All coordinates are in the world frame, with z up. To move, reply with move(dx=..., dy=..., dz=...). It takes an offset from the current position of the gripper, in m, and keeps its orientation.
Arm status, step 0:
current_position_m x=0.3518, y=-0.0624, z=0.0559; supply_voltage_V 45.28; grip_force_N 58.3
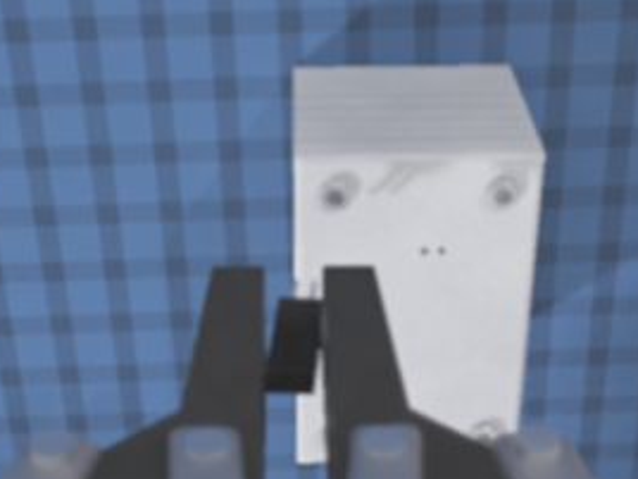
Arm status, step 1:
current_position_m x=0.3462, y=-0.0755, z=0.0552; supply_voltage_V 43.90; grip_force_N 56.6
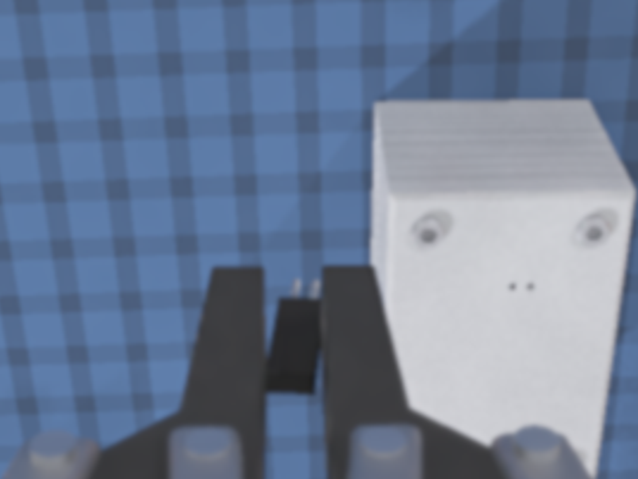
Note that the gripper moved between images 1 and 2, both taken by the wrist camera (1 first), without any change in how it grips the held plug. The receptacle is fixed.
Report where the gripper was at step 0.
x=0.3518, y=-0.0624, z=0.0559
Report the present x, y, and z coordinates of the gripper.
x=0.3462, y=-0.0755, z=0.0552
